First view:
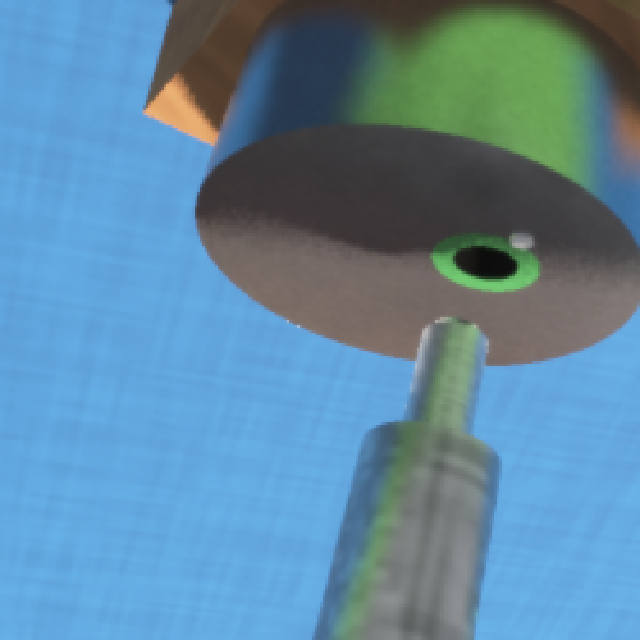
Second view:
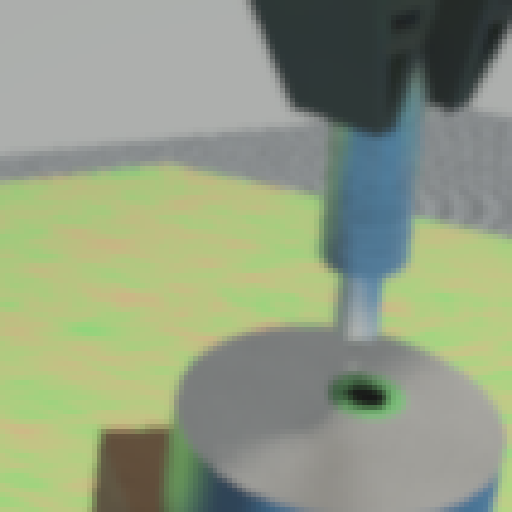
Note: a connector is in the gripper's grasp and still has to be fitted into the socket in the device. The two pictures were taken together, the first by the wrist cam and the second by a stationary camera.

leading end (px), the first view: (457, 330)
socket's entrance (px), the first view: (485, 263)
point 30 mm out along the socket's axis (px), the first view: (426, 622)
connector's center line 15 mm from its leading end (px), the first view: (421, 506)
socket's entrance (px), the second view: (366, 396)
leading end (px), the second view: (354, 335)
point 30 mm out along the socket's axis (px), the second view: (404, 179)
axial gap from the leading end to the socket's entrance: 8 mm
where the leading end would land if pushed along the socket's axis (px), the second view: (345, 390)
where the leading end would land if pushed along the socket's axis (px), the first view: (471, 247)
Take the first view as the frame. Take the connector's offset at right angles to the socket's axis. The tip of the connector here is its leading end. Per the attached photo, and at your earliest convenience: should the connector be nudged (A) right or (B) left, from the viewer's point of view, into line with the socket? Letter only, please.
A
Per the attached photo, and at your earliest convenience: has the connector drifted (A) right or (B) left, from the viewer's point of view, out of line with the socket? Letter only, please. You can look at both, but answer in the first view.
B
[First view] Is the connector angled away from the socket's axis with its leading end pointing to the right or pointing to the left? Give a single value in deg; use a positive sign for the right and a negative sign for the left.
+1.5
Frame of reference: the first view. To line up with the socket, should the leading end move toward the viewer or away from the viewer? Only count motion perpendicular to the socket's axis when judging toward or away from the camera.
away
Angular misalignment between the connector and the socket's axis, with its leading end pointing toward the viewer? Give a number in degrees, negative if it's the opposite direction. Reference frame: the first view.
-2.9
